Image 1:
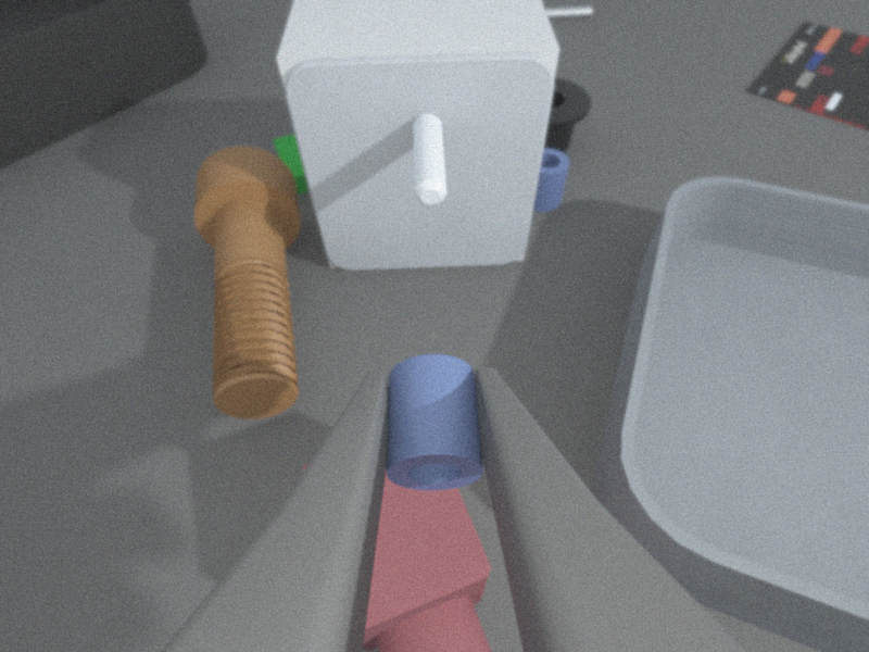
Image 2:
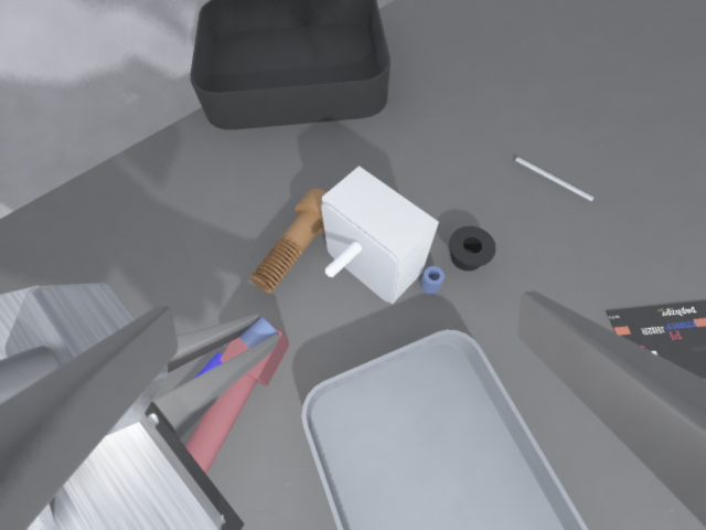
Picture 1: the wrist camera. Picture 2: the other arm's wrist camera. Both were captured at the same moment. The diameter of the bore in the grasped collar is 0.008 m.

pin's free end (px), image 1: (430, 196)
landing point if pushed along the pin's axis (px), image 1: (425, 200)
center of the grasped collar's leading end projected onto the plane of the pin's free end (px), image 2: (326, 273)
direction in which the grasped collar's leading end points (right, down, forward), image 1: [-0.03, -0.80, 0.60]
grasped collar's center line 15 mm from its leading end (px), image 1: (434, 464)

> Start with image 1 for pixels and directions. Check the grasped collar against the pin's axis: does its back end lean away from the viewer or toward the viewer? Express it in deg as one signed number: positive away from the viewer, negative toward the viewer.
1
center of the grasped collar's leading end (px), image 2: (270, 325)
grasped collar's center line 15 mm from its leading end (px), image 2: (250, 344)
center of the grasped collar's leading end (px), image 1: (431, 376)

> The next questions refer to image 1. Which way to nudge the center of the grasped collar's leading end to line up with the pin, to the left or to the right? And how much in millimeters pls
right, 1.2 mm
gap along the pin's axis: 44.5 mm
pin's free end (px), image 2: (327, 274)

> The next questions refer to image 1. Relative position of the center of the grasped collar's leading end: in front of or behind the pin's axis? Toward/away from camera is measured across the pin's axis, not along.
behind

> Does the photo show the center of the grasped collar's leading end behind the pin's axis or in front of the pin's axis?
behind
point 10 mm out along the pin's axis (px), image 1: (432, 228)
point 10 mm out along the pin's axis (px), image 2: (315, 285)

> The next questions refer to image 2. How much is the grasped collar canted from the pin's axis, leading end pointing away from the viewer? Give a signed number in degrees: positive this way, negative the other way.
-1
